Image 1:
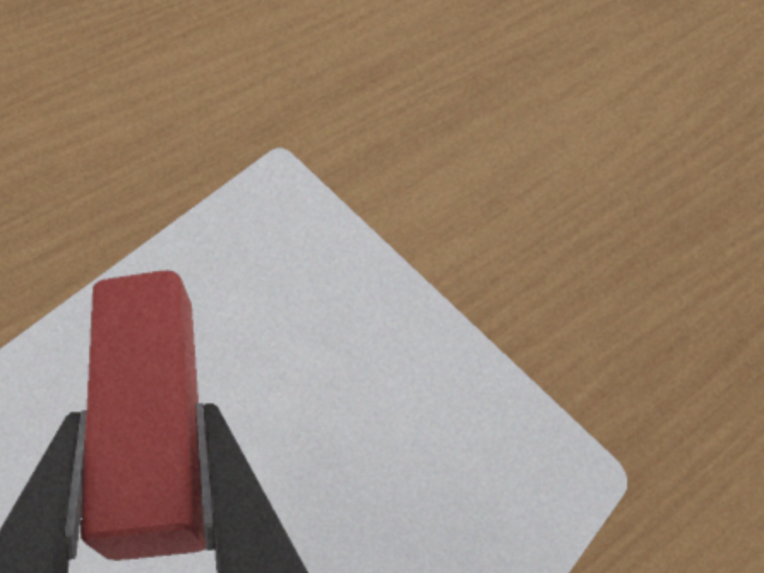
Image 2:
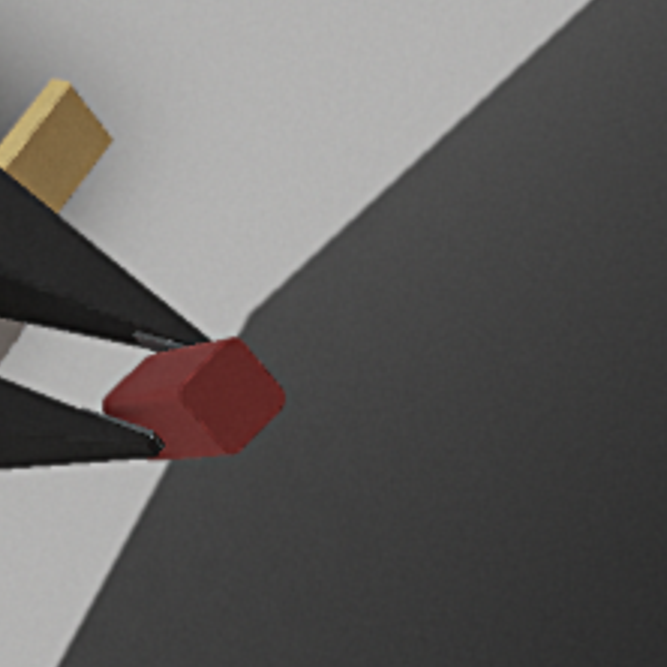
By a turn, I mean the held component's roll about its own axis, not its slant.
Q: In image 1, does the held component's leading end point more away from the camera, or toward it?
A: away

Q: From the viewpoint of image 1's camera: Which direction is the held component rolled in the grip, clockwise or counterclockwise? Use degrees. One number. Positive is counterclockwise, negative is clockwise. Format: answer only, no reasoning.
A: +10

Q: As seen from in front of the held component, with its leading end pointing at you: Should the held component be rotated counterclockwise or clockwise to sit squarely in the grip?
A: counterclockwise
